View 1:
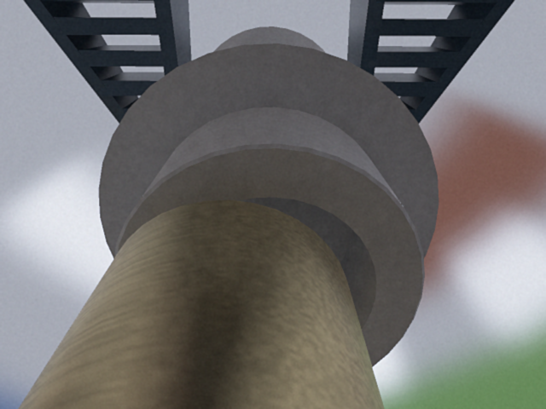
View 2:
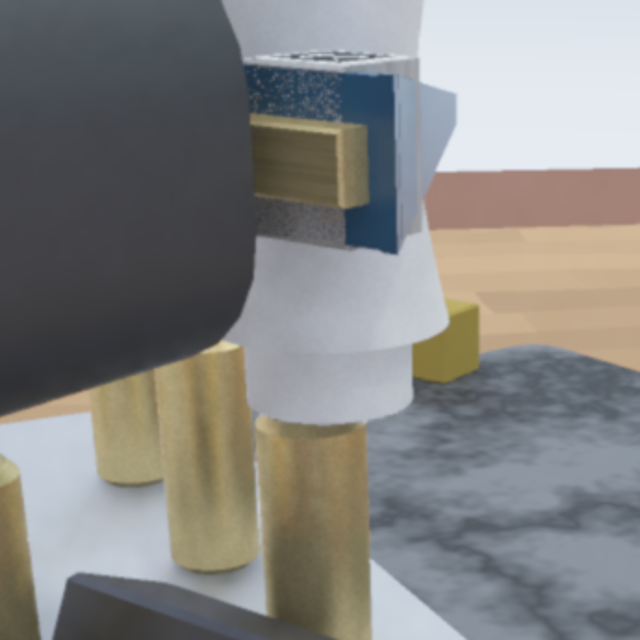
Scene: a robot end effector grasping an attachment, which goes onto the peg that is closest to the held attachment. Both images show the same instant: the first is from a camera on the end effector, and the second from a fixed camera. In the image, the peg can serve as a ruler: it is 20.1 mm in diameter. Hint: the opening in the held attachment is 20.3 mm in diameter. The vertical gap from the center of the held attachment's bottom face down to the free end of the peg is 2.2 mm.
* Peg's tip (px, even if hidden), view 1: (231, 294)
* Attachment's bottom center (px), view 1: (269, 294)
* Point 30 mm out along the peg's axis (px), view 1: (247, 172)
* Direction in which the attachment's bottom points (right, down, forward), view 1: [0.01, 0.43, -0.90]
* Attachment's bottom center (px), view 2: (330, 399)
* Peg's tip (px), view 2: (310, 410)
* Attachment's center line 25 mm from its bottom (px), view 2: (325, 260)
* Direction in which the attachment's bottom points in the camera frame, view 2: [-0.01, 0.92, 0.40]
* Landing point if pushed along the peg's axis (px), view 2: (331, 411)
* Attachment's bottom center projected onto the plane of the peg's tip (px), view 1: (269, 310)

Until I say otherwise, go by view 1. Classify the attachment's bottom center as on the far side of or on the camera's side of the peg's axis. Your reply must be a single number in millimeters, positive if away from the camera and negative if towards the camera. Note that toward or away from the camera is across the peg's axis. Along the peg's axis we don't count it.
1.5

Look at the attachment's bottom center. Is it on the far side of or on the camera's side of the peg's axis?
Far side

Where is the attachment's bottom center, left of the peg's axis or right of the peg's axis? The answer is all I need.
Right

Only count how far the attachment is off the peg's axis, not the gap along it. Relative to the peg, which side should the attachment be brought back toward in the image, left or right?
Left

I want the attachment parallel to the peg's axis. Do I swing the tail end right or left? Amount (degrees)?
0°

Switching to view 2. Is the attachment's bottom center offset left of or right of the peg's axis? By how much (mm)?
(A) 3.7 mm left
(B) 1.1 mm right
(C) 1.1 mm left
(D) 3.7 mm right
D
